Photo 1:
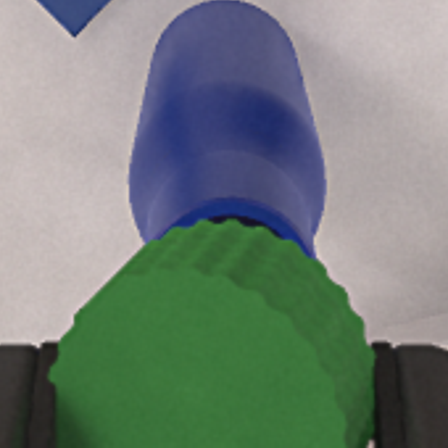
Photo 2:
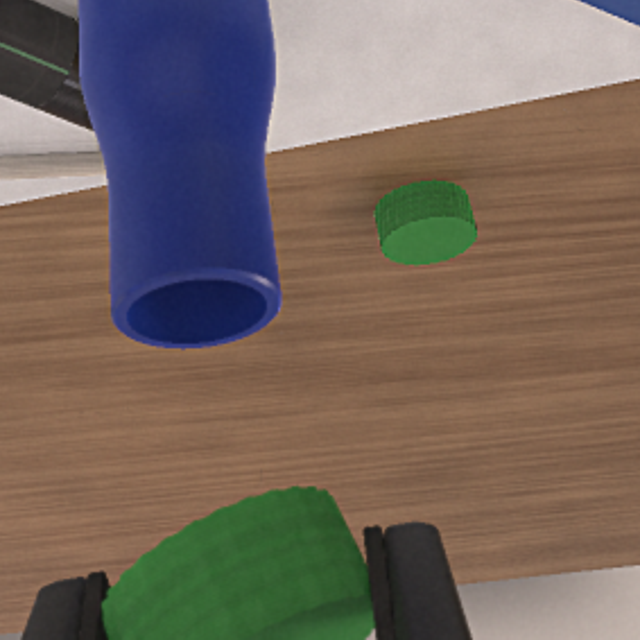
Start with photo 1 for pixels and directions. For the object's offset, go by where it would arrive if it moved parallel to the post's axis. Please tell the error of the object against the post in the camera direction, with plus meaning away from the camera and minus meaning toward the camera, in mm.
-3.7 mm

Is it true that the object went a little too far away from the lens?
No

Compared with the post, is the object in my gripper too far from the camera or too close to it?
It's too close to the camera.

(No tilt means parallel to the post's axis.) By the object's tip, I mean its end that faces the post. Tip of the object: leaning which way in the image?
Right

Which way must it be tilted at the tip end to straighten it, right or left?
left

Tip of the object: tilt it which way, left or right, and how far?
19° to the left
